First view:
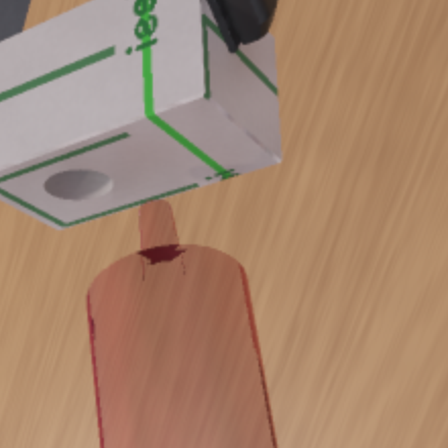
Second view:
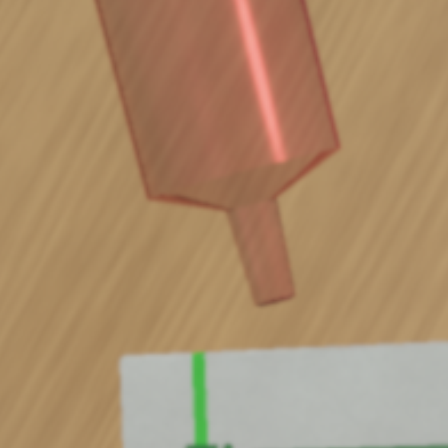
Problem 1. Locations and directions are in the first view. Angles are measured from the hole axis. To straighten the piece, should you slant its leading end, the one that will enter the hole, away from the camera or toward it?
toward
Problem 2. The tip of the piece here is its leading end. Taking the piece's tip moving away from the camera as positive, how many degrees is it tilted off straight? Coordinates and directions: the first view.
15°
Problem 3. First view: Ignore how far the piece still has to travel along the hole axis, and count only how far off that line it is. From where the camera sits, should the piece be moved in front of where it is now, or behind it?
behind
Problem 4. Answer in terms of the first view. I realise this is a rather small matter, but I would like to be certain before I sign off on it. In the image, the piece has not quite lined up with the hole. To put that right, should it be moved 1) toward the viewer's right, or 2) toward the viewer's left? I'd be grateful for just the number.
2
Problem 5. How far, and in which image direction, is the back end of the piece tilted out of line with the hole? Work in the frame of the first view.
4° to the right
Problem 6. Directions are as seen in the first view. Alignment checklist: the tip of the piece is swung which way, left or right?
left
